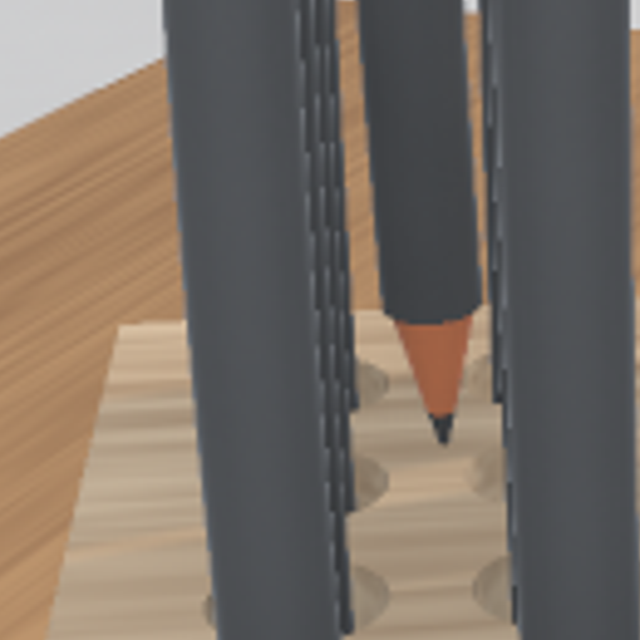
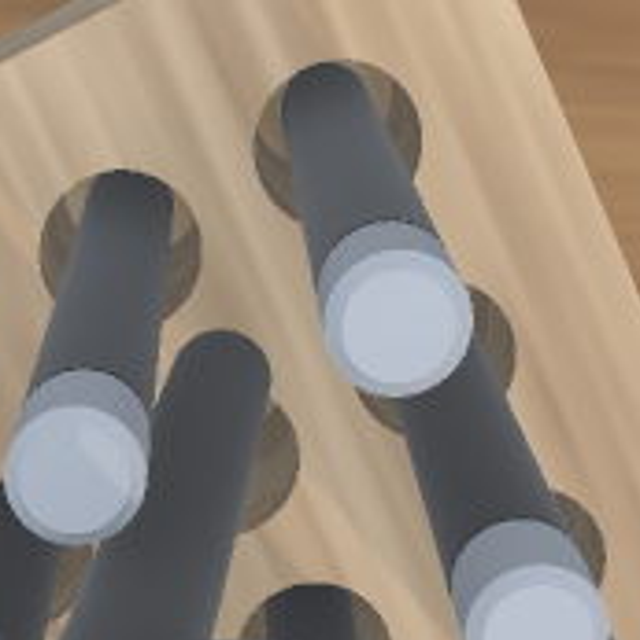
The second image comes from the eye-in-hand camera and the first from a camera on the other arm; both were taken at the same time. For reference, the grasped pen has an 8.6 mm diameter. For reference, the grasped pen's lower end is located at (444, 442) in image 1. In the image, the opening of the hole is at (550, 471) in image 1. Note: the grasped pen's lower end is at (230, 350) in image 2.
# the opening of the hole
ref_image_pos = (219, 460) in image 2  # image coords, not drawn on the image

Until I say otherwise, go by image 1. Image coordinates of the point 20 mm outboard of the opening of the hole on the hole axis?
(543, 246)
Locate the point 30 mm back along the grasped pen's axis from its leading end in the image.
(417, 111)
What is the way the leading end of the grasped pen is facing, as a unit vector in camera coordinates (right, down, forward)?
[-0.02, 0.87, 0.50]
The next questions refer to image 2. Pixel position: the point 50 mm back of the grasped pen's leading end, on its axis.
(187, 482)
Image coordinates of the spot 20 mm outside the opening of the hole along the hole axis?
(219, 514)
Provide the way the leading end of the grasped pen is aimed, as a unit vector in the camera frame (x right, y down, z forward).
[0.17, -0.37, 0.91]
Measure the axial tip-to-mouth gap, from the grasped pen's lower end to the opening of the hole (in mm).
0.9 mm
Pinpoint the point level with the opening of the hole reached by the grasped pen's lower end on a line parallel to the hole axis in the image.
(230, 348)
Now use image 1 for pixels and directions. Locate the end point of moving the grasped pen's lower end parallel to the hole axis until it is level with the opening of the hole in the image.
(444, 452)
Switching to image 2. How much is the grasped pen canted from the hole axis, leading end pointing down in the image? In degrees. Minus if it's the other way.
0
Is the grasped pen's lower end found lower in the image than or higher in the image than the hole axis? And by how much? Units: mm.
higher, 10.2 mm
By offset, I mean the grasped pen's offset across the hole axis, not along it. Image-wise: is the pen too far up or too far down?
Too far up
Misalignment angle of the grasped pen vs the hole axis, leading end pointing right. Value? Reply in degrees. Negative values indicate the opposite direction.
4
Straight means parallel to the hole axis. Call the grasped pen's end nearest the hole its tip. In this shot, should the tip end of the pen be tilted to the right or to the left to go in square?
It should be tilted to the left.
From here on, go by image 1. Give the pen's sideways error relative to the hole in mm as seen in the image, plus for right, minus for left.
-8.9 mm
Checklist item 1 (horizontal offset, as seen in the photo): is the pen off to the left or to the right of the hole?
Left
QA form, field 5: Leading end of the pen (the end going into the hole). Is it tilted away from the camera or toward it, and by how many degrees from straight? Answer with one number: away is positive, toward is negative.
3°
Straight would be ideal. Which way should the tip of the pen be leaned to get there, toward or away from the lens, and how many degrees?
Toward the lens, 3°
